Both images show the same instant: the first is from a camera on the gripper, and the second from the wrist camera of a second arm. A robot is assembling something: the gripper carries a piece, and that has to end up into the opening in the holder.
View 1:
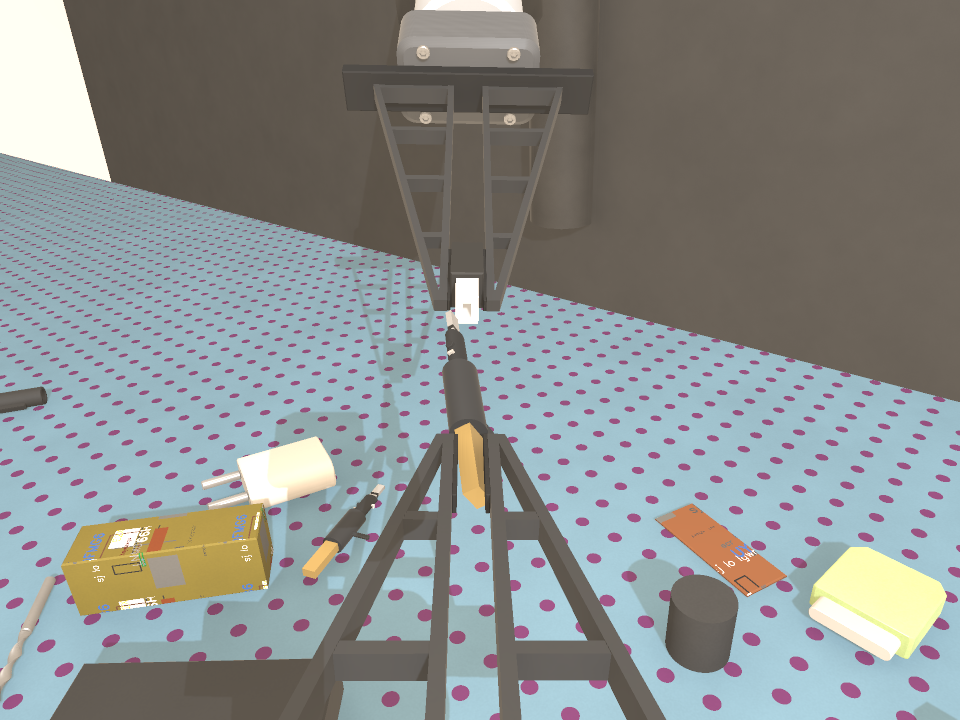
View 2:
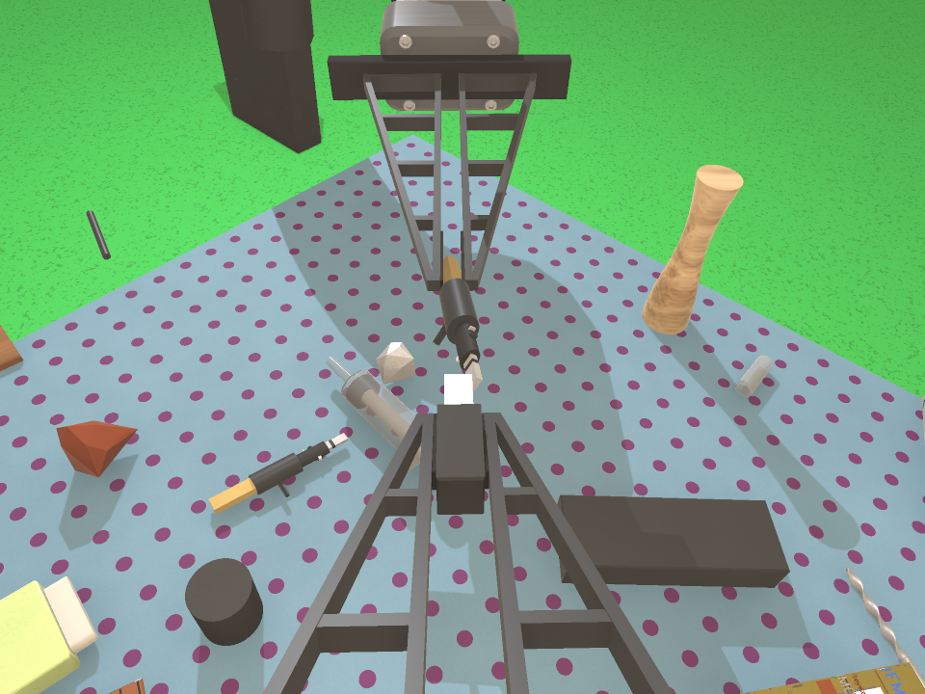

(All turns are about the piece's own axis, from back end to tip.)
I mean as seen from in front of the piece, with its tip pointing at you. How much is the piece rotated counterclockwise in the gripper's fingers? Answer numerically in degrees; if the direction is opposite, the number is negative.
-30
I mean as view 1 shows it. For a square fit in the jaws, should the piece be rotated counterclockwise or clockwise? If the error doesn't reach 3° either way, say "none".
Clockwise
